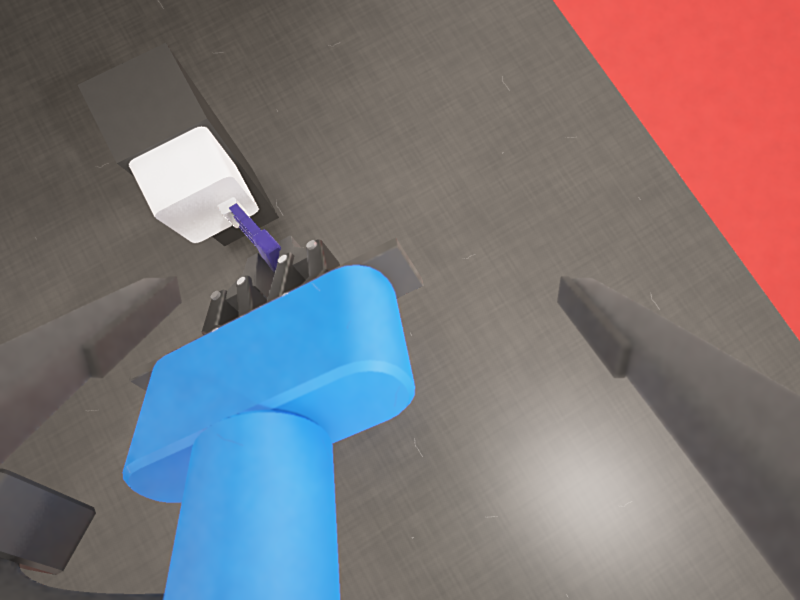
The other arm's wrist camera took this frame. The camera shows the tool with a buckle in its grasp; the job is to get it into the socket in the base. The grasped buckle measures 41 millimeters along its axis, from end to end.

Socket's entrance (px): [237, 218]
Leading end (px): [238, 215]
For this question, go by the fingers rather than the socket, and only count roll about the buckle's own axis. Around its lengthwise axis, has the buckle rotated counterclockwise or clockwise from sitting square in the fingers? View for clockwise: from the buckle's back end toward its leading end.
Clockwise
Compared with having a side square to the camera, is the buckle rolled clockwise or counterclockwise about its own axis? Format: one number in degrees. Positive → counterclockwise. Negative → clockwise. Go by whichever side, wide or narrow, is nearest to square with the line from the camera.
-10
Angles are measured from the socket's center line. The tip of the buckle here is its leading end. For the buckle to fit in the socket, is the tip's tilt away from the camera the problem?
Yes
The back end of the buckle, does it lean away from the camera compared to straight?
No
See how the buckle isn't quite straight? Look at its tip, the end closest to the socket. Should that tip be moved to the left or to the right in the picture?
Right
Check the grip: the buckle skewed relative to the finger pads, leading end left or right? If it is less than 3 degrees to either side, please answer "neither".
Left
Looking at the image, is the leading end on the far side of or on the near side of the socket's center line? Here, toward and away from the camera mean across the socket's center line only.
Near side
